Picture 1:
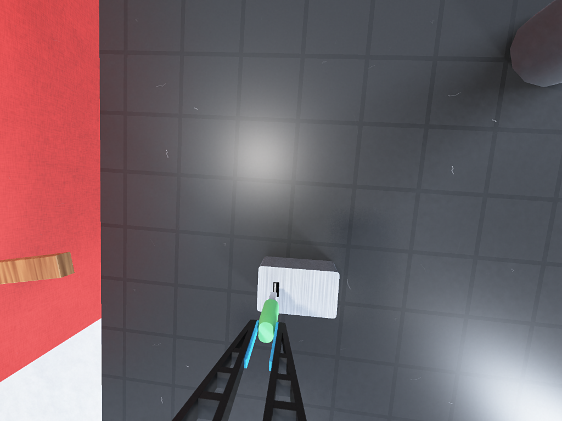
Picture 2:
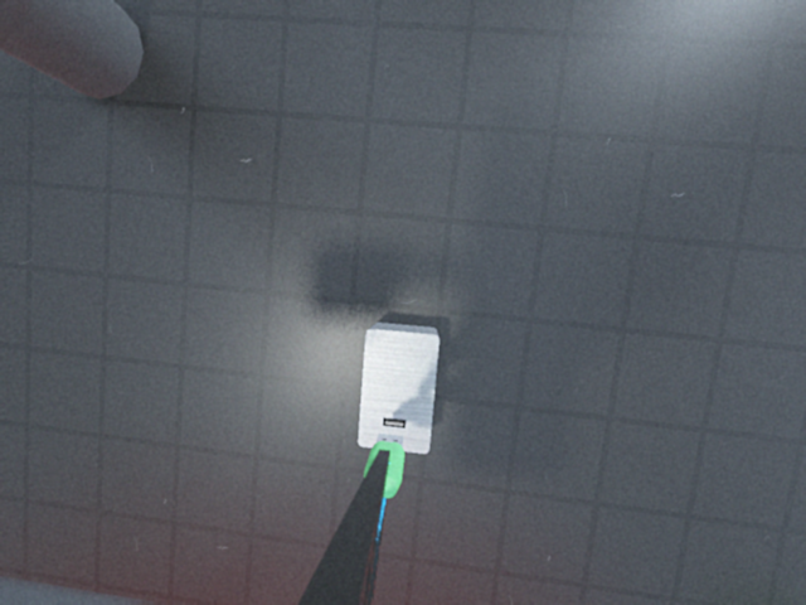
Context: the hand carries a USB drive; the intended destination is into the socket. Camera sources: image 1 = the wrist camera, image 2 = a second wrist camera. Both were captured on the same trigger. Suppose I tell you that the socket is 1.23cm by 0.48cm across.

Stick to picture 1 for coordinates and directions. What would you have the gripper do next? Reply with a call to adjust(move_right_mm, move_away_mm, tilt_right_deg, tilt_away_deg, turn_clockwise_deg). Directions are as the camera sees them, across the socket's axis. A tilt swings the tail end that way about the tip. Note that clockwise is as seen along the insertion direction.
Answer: adjust(0.1, 0.0, 0, 0, 0)

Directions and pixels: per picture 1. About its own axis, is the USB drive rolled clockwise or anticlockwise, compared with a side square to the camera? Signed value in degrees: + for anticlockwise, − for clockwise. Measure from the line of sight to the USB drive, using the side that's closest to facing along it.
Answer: +10
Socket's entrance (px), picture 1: (276, 289)
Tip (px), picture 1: (273, 300)
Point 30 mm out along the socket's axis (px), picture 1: (271, 310)
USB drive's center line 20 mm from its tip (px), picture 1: (269, 316)
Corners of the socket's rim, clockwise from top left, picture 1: (273, 281), (279, 282), (278, 297), (272, 296)
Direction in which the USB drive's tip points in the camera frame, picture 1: [0.08, -0.08, 0.99]
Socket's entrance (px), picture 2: (394, 422)
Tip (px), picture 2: (390, 438)
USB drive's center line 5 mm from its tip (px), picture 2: (389, 444)
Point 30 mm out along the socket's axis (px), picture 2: (387, 453)
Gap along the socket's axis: 16.7 mm
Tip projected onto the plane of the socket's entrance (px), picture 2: (394, 423)
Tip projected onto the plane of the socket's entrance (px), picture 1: (275, 289)
